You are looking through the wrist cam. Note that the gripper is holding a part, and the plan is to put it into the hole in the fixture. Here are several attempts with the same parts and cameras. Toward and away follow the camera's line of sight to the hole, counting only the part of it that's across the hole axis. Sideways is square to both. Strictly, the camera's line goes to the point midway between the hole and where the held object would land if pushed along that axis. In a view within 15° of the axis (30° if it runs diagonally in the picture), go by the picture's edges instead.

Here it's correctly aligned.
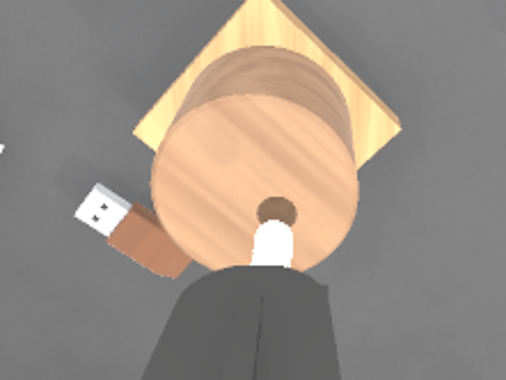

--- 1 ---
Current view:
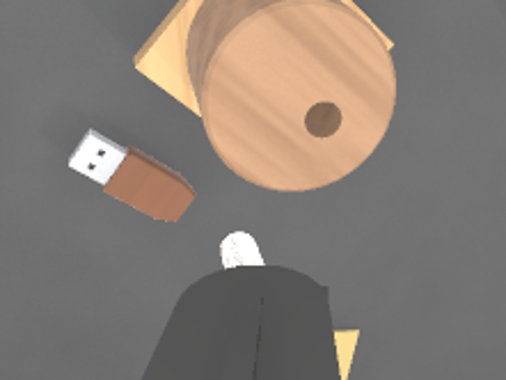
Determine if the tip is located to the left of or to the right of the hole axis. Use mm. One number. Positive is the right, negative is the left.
-30
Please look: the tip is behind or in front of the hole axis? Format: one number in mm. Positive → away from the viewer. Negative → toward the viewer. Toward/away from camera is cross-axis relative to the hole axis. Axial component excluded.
8
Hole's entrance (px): (323, 119)
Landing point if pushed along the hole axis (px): (223, 198)

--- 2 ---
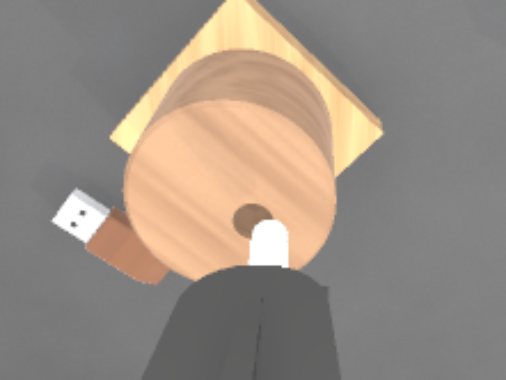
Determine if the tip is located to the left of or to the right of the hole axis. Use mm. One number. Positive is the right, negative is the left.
4
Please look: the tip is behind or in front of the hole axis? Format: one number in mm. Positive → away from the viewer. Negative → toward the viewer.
-1
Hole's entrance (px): (253, 221)
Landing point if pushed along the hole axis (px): (271, 221)

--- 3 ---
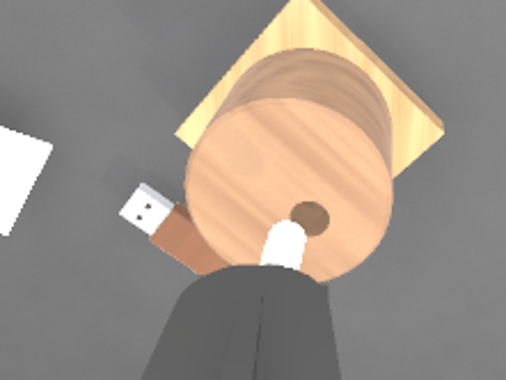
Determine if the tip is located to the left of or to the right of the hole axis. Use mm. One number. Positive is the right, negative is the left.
-4
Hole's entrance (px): (309, 219)
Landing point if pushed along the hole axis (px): (292, 217)

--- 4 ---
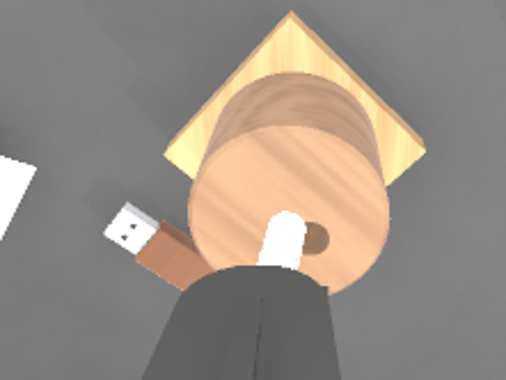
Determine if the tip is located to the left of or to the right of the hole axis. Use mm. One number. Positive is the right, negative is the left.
-5
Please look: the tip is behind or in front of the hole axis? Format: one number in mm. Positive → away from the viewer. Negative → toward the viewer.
-9
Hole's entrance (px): (310, 239)
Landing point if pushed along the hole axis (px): (289, 203)

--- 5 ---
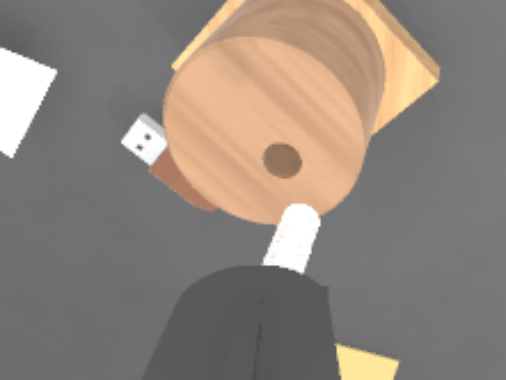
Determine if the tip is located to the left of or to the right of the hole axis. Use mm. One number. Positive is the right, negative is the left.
9
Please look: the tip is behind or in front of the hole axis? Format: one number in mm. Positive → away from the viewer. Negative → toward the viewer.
1
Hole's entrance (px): (282, 161)
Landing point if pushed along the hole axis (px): (316, 181)
